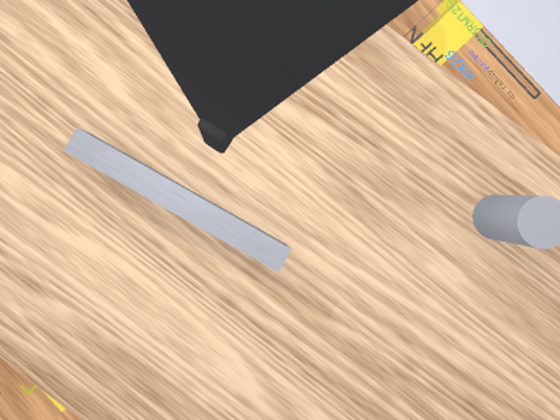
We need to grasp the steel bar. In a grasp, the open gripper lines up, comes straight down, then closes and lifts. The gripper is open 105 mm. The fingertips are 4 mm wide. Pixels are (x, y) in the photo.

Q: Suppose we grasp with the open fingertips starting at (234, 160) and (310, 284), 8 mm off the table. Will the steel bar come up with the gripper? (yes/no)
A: no
